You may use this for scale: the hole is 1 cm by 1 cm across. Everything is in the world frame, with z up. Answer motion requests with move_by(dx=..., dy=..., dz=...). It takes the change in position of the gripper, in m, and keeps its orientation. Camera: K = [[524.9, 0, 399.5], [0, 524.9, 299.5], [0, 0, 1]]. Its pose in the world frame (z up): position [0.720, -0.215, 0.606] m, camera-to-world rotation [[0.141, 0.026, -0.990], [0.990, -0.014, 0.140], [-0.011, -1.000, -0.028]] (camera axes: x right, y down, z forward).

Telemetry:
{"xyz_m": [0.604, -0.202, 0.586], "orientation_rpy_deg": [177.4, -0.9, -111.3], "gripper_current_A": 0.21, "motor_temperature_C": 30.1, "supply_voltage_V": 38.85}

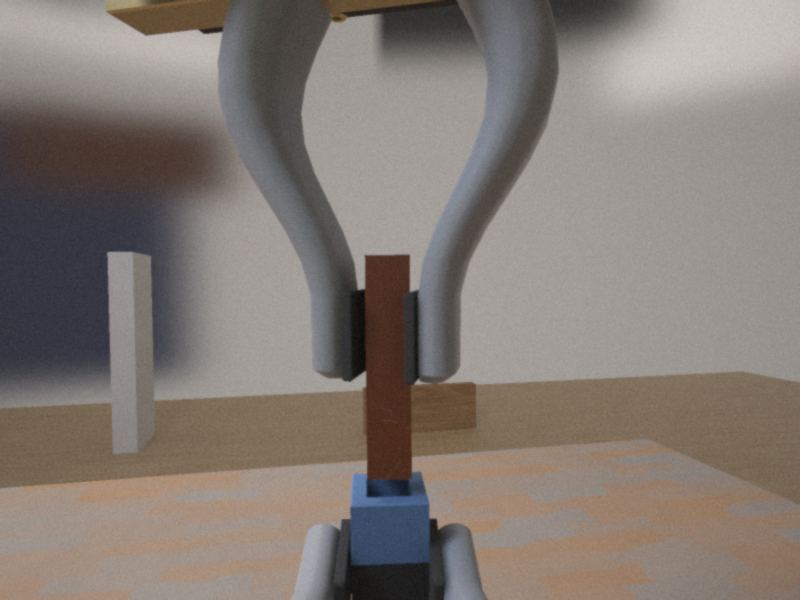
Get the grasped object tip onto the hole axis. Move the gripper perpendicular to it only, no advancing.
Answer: move_by(dx=-0.001, dy=0.000, dz=0.000)
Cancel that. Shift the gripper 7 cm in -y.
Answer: move_by(dx=0.000, dy=-0.070, dz=0.000)
